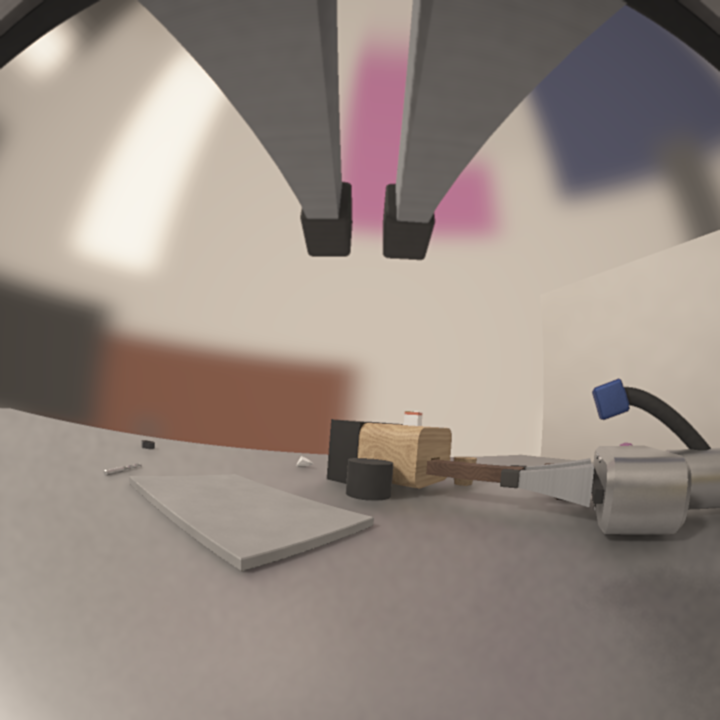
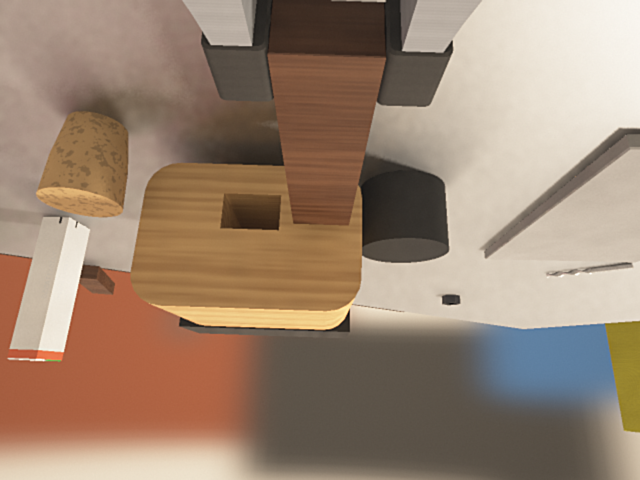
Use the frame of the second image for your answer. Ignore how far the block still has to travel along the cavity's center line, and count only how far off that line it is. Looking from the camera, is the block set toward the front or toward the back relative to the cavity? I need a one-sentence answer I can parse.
It is set toward the front.
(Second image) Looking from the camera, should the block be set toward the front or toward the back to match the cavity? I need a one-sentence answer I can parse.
It should be set toward the back.
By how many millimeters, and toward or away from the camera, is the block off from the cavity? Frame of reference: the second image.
7 mm toward the camera.
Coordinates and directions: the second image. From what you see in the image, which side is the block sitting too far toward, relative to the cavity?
The right
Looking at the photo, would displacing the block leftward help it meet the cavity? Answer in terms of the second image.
Yes
